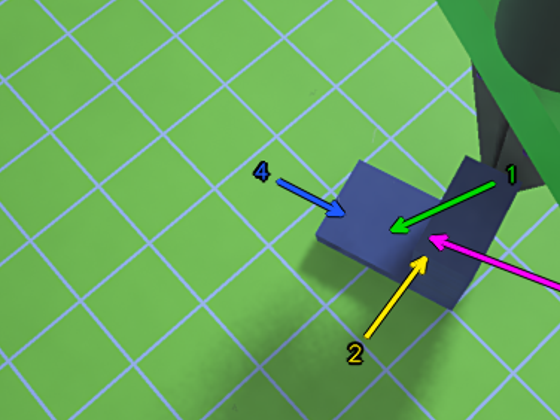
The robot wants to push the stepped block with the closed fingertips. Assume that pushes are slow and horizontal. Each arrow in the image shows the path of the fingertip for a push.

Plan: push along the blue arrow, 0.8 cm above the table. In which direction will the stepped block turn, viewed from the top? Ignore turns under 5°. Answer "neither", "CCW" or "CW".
neither
